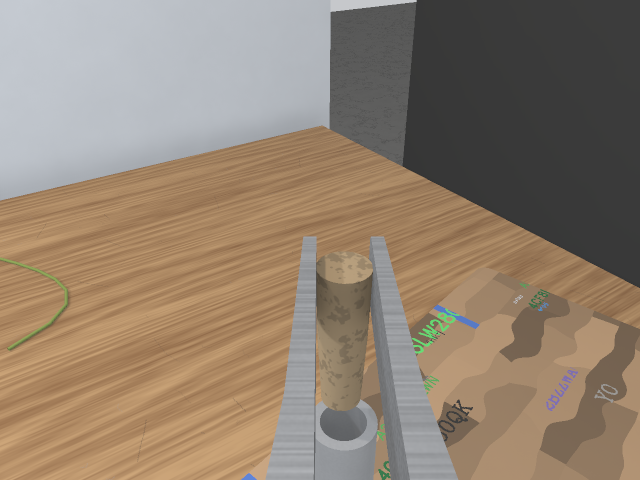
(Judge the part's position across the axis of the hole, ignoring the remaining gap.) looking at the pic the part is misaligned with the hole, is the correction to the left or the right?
to the right

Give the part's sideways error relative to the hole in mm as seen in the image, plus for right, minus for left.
-0.9 mm

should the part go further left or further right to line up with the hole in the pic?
further right
